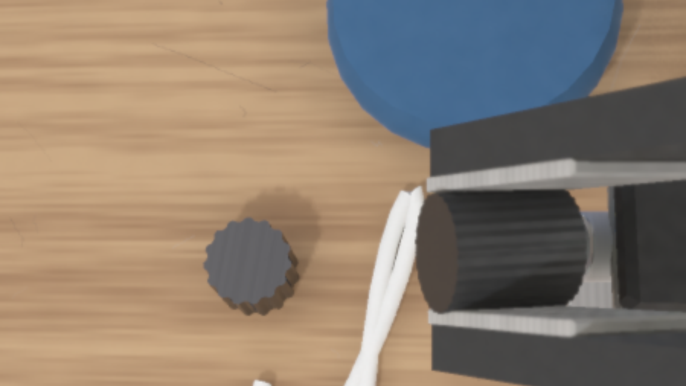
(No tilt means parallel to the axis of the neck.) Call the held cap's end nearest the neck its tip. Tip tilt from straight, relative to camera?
7° toward the camera.
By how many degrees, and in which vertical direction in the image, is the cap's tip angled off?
4° up
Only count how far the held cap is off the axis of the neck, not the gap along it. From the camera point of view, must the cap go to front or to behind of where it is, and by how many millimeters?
To behind, 7.7 mm
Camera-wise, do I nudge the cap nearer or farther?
farther
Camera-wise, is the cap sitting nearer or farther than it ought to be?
nearer
